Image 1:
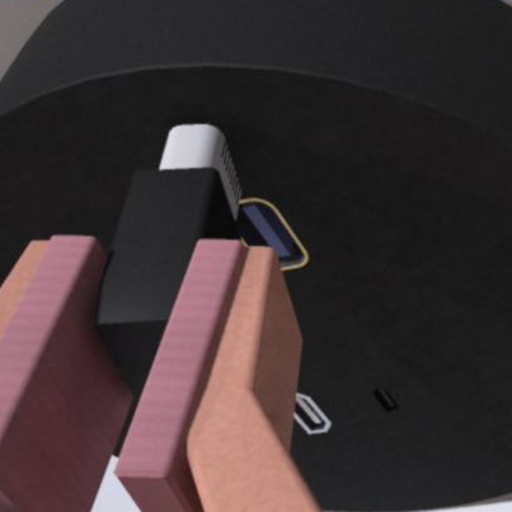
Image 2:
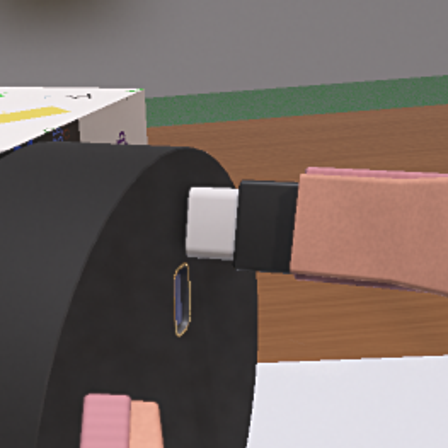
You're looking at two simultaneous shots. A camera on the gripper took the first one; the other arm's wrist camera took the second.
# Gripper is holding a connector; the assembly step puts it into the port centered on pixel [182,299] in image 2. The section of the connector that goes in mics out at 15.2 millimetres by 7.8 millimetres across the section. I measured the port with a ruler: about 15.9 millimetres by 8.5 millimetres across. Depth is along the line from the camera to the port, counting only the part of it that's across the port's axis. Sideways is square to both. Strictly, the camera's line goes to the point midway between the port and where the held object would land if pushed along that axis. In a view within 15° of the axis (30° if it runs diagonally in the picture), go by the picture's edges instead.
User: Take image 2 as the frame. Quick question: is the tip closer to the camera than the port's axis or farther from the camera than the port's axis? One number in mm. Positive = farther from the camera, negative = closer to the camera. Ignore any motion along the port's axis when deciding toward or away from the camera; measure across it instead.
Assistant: -6.0

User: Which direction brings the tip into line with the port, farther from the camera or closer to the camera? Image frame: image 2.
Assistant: farther

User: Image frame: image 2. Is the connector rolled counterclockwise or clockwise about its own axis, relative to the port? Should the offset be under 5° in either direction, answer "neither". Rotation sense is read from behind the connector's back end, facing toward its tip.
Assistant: clockwise

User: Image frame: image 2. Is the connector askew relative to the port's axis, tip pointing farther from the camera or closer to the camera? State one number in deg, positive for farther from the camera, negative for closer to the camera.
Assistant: -6

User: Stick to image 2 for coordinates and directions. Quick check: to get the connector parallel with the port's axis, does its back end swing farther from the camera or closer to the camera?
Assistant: closer

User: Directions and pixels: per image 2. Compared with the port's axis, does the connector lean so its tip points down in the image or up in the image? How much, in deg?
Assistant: 1° down

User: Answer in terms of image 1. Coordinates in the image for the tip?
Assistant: (206, 164)

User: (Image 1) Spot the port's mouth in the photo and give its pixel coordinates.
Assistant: (266, 235)

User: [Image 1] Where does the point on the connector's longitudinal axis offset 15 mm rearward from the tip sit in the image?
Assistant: (189, 236)

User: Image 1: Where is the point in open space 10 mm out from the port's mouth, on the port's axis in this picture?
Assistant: (252, 281)

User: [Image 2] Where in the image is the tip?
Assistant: (191, 222)

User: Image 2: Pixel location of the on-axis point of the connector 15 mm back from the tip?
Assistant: (257, 226)

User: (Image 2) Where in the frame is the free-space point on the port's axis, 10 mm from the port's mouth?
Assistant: (222, 304)

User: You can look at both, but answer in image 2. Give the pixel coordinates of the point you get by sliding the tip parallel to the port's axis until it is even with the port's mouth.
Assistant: (180, 221)

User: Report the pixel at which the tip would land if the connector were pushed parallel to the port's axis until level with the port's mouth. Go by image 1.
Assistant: (210, 152)
